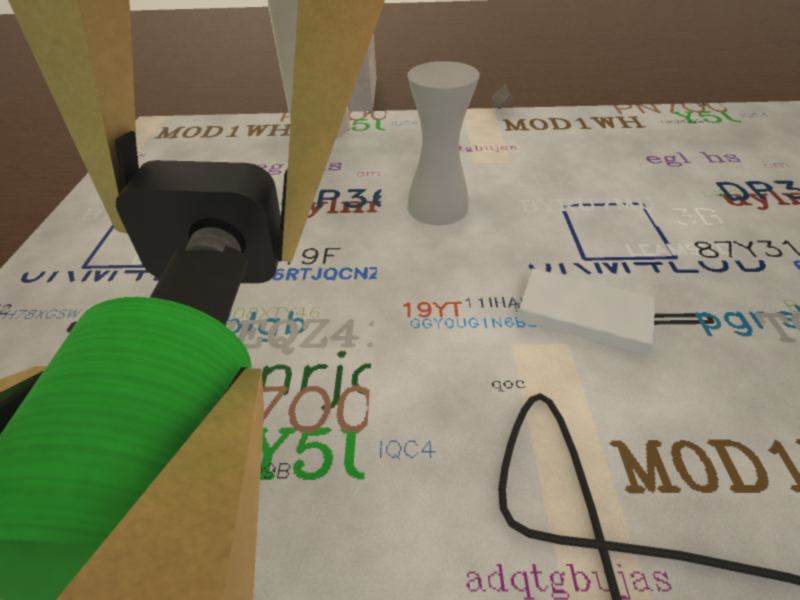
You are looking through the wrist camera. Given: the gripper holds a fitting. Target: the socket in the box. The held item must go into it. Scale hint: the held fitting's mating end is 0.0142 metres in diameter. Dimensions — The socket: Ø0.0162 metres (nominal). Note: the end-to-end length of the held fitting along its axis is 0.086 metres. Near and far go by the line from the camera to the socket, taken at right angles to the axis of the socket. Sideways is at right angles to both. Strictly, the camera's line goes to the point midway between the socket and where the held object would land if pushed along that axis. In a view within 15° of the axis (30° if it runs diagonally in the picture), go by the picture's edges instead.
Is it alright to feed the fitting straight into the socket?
Yes. It's lined up and straight, so slide it straight in.
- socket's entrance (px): (217, 240)
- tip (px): (216, 246)
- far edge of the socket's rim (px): (209, 258)
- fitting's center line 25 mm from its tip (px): (189, 306)
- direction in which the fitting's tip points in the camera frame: [-0.02, -0.70, 0.72]
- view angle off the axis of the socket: 42 deg
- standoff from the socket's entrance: 1.7 mm
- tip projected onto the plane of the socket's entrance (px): (218, 242)
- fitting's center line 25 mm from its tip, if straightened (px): (190, 308)
